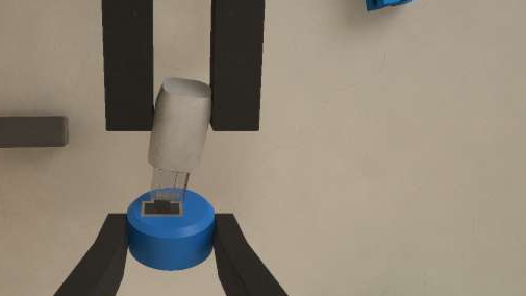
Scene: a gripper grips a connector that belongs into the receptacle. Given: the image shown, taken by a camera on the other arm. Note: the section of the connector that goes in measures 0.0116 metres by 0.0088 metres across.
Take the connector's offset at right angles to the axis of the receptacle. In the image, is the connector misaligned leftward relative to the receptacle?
No
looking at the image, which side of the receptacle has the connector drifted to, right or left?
right
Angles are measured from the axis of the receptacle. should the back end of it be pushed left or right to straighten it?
left
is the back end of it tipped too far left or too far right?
right
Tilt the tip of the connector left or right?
Right
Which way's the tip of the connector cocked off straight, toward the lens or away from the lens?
Away
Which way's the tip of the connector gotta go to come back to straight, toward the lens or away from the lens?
Toward
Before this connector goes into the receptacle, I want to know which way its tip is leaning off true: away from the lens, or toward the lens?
Away from the lens
